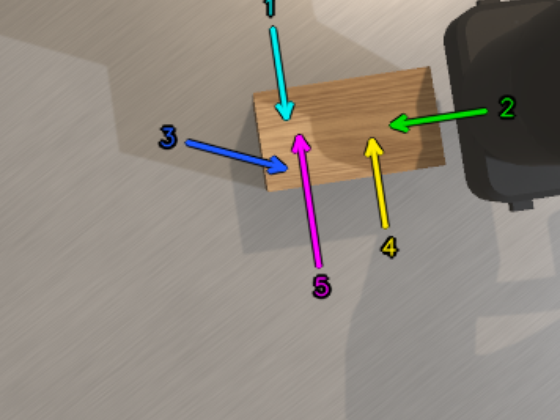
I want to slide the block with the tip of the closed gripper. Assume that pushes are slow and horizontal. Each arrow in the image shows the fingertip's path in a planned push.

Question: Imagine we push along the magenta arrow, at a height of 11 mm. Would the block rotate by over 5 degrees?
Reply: Yes.
